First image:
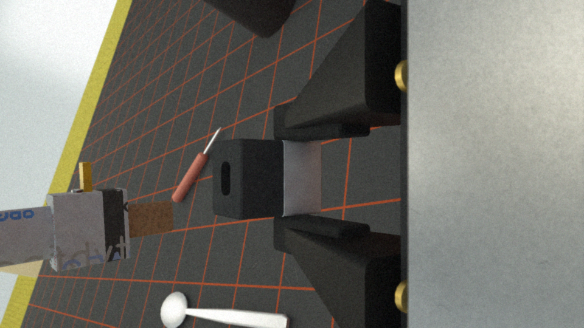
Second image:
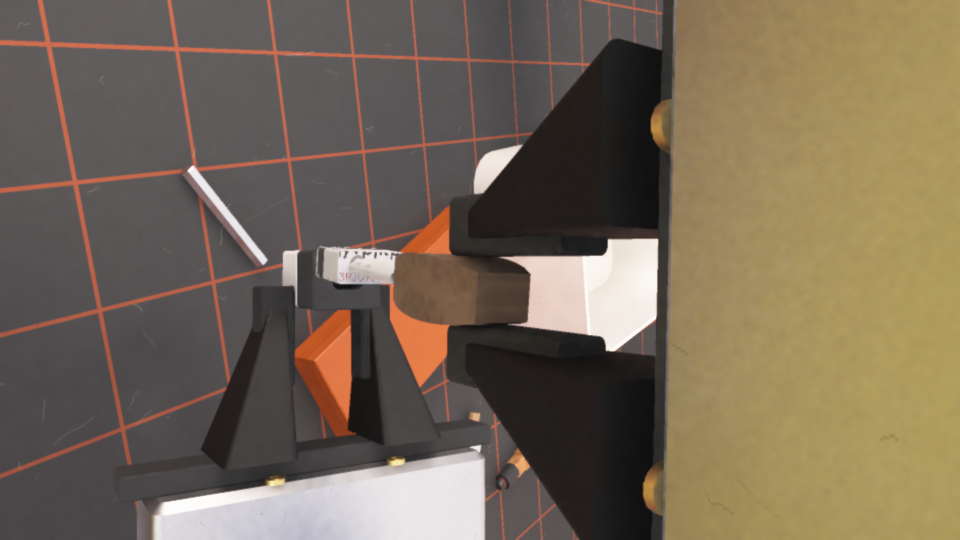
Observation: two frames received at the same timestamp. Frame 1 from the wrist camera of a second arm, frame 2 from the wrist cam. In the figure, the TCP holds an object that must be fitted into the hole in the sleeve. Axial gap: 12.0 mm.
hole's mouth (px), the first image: (225, 178)
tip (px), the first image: (169, 215)
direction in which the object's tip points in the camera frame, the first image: [0.77, -0.05, 0.64]
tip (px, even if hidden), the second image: (333, 258)
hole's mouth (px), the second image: (347, 280)
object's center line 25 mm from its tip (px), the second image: (372, 268)
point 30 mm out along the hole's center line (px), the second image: (401, 283)
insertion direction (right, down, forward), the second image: [-0.55, -0.01, 0.84]
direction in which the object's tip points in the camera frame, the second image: [-0.50, -0.09, 0.86]
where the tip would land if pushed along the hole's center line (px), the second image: (315, 259)
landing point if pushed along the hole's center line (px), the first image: (215, 212)
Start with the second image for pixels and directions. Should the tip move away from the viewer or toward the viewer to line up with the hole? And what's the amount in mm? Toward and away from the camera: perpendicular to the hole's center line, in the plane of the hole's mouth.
8.9 mm away
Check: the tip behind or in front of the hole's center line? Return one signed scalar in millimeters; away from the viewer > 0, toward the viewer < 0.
-8.9
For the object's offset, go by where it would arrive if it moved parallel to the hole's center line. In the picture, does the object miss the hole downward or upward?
It misses upward in the picture.
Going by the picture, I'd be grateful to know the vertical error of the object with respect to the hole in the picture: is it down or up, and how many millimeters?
Up, 5.2 mm
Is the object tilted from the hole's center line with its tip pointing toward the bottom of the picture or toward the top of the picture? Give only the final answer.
up
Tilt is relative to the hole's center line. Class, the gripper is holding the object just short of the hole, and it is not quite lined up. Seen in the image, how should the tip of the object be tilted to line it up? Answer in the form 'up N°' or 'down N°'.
down 4°
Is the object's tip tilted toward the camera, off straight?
No.
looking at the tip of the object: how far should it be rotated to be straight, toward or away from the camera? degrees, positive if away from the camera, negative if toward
-3°
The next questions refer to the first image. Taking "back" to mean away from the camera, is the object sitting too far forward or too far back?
too far back
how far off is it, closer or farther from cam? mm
farther, 6.1 mm
